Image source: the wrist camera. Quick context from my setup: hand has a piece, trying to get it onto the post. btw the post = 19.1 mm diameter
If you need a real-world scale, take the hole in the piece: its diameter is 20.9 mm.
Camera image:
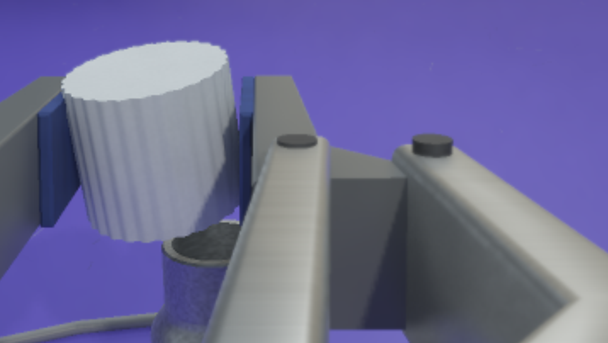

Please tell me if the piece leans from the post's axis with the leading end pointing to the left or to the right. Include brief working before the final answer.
Leading end at (168, 199)
20 mm back along its center line: (148, 86)
If it were straight, that would be at (162, 81)
The difference has a component of 13.7 px to the left
At about 6.24 px/mm, that's 13.7 / 6.24 = 2.2 mm
Its rear end leans asin(2.2 / 20) = 6° that way, so its leading end points to the right
Final answer: right
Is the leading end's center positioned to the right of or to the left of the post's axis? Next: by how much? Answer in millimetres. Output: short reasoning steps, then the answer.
Leading end at (168, 199), post at (217, 240)
Gap along the axis ≈ 9.3 mm
Pushed straight on, it lands at (170, 252)
Its miss has a component of 46.8 px to the left
Scale that way ≈ 5.92 px/mm
Offset = 46.8 / 5.92 = 7.9 mm
Final answer: 7.9 mm left
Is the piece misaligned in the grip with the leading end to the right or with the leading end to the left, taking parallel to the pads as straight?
right
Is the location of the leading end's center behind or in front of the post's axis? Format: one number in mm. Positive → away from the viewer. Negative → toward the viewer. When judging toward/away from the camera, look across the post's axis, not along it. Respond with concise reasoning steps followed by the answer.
Leading end at (168, 199), post at (217, 240)
Gap along the axis ≈ 9.3 mm
Pushed straight on, it lands at (170, 252)
Its miss has a component of 8.1 px toward the viewer
Scale that way ≈ 2.48 px/mm
Offset = 8.1 / 2.48 = 3.3 mm
Final answer: -3.3
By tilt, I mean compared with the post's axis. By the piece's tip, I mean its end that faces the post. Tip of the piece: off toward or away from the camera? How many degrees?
Away, 6°
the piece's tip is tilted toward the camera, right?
no
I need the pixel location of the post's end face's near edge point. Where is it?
(219, 265)
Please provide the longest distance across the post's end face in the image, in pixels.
111
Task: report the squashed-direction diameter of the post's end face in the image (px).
46
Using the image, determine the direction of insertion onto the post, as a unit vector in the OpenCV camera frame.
[0.03, 0.99, 0.13]
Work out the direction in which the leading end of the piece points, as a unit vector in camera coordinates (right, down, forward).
[0.13, 0.96, 0.24]
